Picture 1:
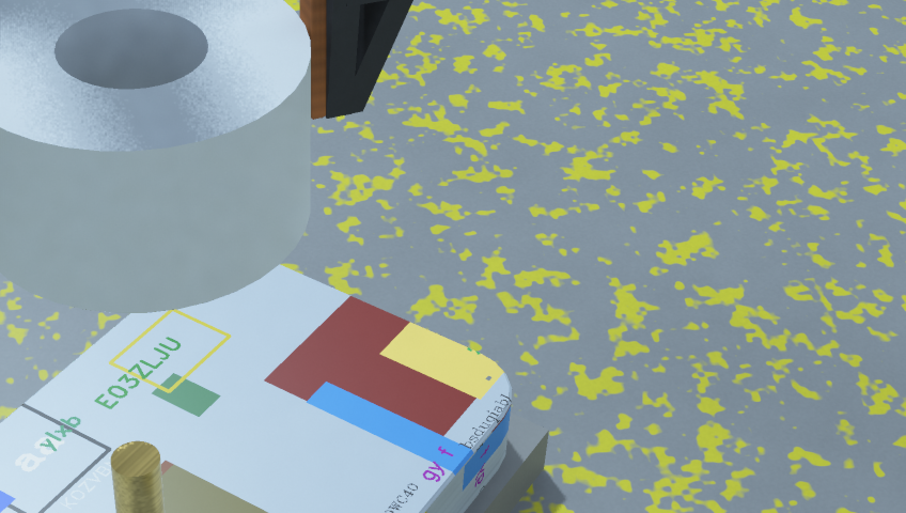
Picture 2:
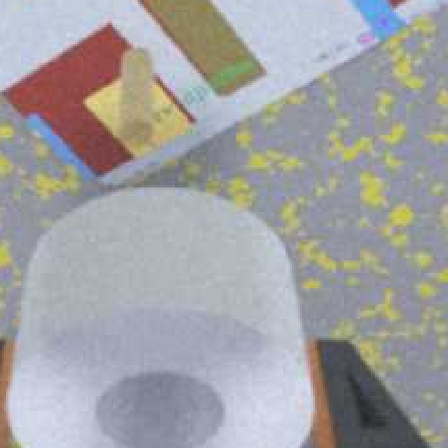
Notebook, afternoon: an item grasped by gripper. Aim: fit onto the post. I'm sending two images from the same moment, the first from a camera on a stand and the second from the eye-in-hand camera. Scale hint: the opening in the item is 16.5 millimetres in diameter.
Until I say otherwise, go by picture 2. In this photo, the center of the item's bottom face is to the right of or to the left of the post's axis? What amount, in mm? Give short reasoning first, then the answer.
Leading end at [159, 287], post at [135, 133]
Gap along the axis ≈ 39.5 mm
Pushed straight on, it lands at [158, 126]
Its miss has a component of 23.0 px to the right
Scale that way ≈ 5.49 px/mm
Offset = 23.0 / 5.49 = 4.2 mm
Answer: 4.2 mm right

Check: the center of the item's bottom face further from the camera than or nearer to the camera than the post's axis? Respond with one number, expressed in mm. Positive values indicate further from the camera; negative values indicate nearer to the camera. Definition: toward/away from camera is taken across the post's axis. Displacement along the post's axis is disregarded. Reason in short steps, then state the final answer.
Picture 2: leading end at [159, 287], post at [135, 133]
Picture 1: leading end at [144, 205], post at [135, 458]
Let g be the gap along the axis, d the offset away from picture 2's camera, and s the offset to the right in picture 2
s ≈ 4.2 mm
In picture 2 it looks 22.4 mm out along the axis: 0.6 g + 0.8 d - 0.02 s = 22.4
In picture 1 it looks 29.2 mm out along the axis: 0.7 g - 0.71 d + 0.12 s = 29.2
Solving: g = 39.5 mm, d = -1.5 mm
Answer: -1.5
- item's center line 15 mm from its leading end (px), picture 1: [135, 98]
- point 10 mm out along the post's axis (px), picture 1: [130, 404]
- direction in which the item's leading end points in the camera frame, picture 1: [-0.06, 0.78, 0.63]
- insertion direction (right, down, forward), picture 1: [-0.06, 0.77, 0.63]
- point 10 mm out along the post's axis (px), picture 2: [134, 168]
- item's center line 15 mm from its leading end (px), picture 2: [160, 371]
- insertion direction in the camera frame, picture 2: [0.01, -0.55, 0.83]
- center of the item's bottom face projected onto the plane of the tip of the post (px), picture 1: [163, 442]

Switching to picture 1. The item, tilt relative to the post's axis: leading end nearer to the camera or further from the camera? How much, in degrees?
0 degrees
